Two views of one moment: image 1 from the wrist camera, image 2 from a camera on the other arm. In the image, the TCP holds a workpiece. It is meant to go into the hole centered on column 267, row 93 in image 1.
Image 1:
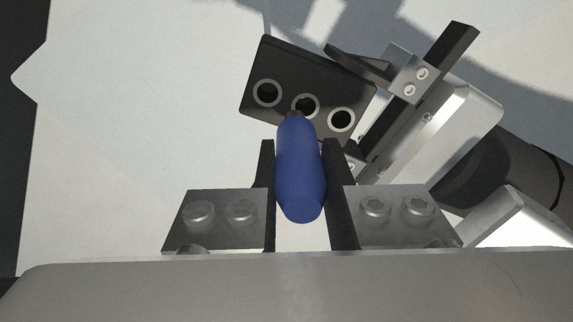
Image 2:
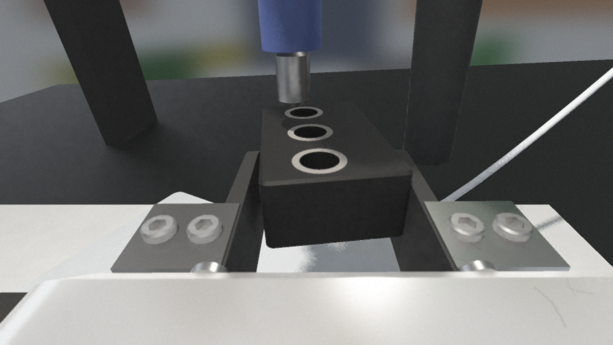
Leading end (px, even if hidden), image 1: (294, 118)
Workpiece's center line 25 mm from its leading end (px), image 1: (297, 148)
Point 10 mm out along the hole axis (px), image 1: (266, 101)
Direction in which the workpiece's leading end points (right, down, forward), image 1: [-0.01, -0.55, 0.84]
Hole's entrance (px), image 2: (303, 112)
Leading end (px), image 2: (294, 103)
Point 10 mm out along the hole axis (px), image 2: (302, 81)
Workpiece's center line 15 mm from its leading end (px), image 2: (291, 44)
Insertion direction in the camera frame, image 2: [0.02, 0.87, 0.48]
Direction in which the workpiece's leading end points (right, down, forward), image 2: [0.03, 0.88, 0.48]
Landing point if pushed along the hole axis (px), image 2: (295, 128)
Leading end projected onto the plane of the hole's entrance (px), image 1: (294, 111)

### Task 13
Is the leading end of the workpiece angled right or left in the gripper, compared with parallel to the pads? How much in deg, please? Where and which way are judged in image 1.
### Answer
0°

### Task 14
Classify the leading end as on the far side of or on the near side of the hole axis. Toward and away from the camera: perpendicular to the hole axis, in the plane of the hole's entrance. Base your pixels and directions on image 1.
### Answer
Far side

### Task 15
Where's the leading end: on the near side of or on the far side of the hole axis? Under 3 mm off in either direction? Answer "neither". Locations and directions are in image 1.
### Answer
Far side

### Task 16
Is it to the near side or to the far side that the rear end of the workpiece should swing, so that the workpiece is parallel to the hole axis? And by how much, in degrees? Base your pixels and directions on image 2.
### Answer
0°
